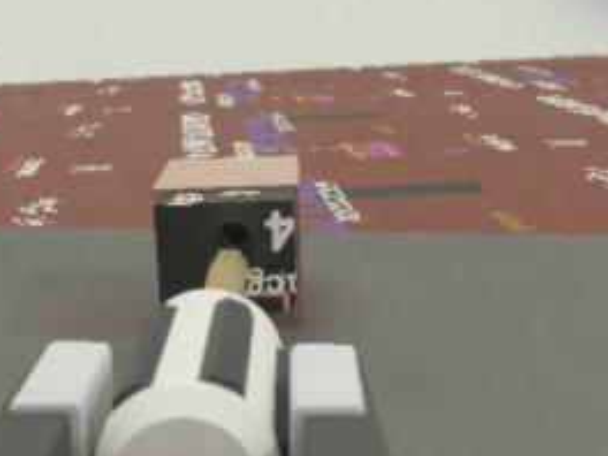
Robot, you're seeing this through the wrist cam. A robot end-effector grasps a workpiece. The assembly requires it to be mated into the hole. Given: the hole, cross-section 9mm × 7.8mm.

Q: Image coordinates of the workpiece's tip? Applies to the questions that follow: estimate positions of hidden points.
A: x=229, y=264
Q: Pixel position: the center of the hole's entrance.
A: x=234, y=239
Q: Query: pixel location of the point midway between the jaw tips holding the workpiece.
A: x=201, y=394
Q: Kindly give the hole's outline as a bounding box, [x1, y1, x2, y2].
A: [216, 223, 252, 255]
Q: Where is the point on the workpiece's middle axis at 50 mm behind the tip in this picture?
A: x=215, y=334
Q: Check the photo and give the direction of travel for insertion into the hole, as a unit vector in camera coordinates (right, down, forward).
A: [0.03, -0.31, 0.95]
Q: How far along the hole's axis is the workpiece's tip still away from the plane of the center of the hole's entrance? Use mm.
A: Unclear when looking along the axis: probably 6 to 33 mm. A side view would settle it.
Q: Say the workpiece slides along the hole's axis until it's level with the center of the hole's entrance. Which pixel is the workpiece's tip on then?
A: x=232, y=252
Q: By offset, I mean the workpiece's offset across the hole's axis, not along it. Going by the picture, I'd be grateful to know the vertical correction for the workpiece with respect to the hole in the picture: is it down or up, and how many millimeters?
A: Up, 3 mm
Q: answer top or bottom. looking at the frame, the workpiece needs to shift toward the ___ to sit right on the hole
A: top
